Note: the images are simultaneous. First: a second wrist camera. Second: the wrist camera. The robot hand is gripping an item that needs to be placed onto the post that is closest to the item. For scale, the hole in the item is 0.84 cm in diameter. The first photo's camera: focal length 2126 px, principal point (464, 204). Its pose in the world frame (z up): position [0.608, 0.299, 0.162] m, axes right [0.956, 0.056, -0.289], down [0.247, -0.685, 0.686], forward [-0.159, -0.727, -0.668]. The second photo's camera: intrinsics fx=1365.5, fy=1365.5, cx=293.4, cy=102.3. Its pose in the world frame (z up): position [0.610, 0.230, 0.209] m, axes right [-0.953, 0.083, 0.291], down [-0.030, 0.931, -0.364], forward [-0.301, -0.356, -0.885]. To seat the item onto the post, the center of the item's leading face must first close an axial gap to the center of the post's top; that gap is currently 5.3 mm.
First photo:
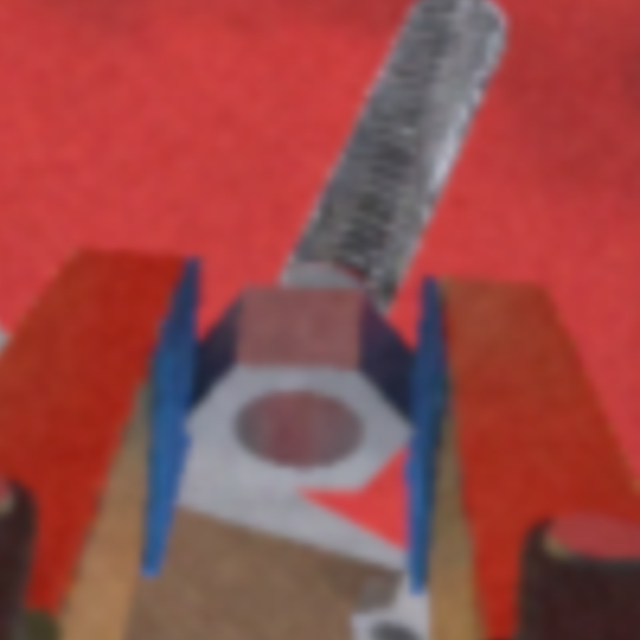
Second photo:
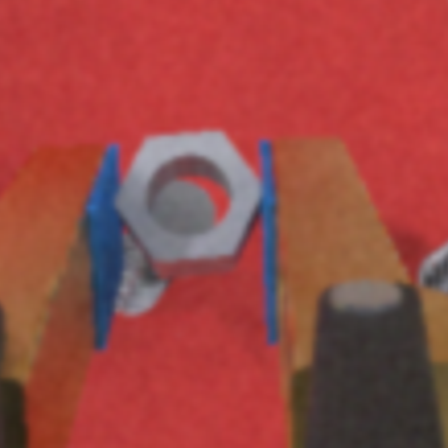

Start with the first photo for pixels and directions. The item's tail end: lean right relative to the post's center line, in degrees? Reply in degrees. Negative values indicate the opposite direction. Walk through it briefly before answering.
Leading end at (306, 346)
10 mm back along its center line: (295, 471)
If it were straight, that would be at (252, 463)
The difference has a component of 42.4 px right
At about 16.01 px/mm, that's 42.4 / 16.01 = 2.6 mm
Its tail end leans asin(2.6 / 10) = 15° that way, so its leading end points left
Answer: 15
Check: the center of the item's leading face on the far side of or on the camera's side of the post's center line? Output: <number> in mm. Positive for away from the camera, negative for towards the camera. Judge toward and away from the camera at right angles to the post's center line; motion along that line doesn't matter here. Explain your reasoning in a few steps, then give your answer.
The first photo: leading end at (306, 346), post at (329, 306)
The second photo: leading end at (192, 215), post at (182, 213)
Let g be the gap along the axis, d the offset away from the first photo's camera, and s the offset to the right in the first photo
s ≈ -0.3 mm
In the first photo it looks 3.0 mm out along the axis: 0.79 g + 0.62 d = 3.0
In the second photo it looks 0.4 mm out along the axis: 0.36 g + 0.86 d - 0.36 s = 0.4
Solving: g = 5.3 mm, d = -1.9 mm
Answer: -1.9
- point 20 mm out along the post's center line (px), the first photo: (222, 538)
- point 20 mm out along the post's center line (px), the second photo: (228, 151)
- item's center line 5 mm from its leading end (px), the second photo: (189, 200)
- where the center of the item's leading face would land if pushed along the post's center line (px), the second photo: (181, 230)
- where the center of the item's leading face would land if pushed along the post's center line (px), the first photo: (333, 289)
